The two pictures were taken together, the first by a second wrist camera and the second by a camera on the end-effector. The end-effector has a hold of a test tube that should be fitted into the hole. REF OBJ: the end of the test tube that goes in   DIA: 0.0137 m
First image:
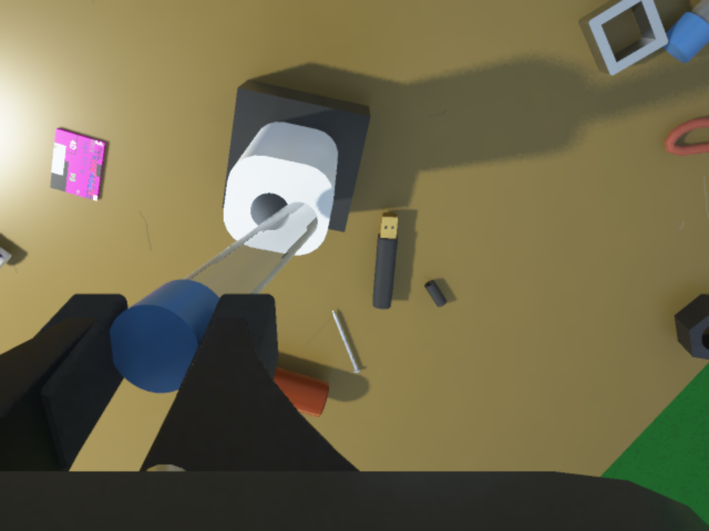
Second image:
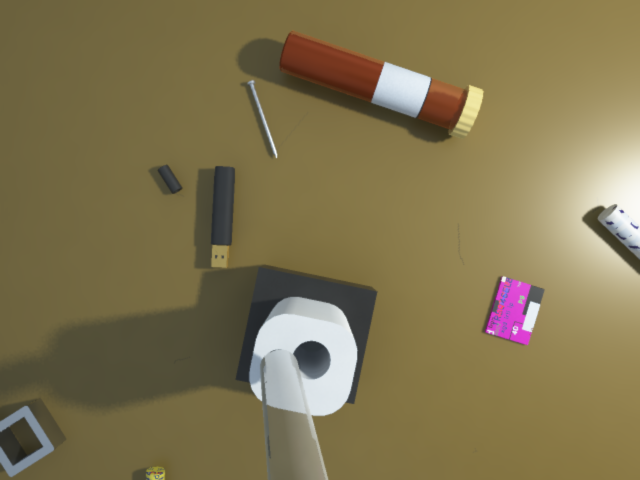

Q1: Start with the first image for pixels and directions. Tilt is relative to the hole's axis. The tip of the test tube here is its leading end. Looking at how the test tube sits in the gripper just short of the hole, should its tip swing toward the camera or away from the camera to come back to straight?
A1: Its tip should swing 6° toward the camera.
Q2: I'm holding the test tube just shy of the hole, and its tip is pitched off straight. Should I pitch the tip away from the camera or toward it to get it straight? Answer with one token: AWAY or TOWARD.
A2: TOWARD
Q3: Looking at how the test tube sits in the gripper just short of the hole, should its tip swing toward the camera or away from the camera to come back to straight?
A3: Its tip should swing 6° toward the camera.
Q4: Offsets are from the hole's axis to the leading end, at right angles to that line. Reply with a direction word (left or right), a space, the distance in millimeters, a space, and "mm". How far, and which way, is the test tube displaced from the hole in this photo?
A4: right 10.9 mm
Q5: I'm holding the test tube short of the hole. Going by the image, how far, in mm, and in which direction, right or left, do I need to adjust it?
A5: 10.9 mm, left
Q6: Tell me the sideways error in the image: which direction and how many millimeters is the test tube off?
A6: Right, 10.9 mm
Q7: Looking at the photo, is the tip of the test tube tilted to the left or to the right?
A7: To the right.
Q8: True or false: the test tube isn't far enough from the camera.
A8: True
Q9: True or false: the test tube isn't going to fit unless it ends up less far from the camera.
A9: False
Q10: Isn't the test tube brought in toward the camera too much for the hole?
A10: Yes
